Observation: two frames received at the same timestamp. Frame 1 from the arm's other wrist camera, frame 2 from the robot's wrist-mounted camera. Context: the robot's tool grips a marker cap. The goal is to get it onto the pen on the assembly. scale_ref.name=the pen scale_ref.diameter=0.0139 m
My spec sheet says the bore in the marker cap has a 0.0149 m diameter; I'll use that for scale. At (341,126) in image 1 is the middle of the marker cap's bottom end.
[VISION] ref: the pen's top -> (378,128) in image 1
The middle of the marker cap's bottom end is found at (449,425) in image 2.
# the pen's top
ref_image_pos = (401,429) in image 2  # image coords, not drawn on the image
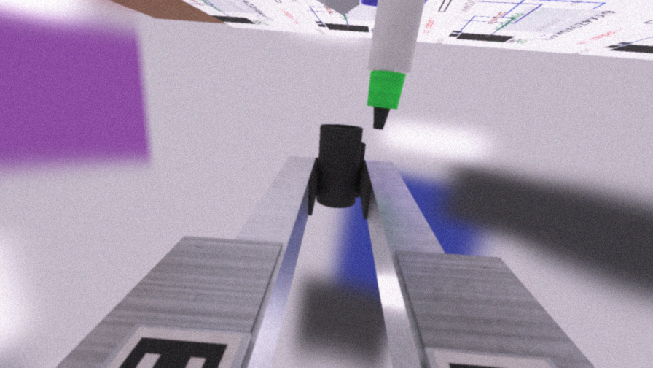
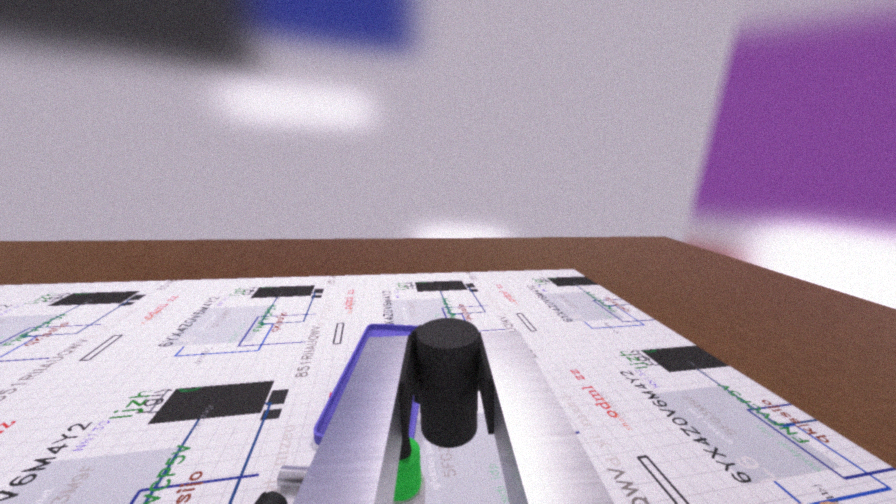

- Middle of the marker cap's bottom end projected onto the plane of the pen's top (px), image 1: (341,124)
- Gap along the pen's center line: 0.9 mm
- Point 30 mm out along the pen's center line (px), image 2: (401,348)

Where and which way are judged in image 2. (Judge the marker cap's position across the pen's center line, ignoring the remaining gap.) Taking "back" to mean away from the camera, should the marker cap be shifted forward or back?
forward

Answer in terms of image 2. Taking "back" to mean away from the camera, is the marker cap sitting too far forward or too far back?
too far back
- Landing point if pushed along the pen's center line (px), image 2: (449,427)
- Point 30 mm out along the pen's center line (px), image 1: (366,194)
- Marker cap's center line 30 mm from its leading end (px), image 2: (448,344)
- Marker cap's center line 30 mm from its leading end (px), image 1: (336,191)

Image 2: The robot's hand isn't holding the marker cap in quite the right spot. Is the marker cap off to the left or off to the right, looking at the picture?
It's off to the right.

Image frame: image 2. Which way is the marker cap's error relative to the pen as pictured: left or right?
Right
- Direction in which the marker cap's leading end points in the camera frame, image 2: [0.01, 0.96, 0.28]

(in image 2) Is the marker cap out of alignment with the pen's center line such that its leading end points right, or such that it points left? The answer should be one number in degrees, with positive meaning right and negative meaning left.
3
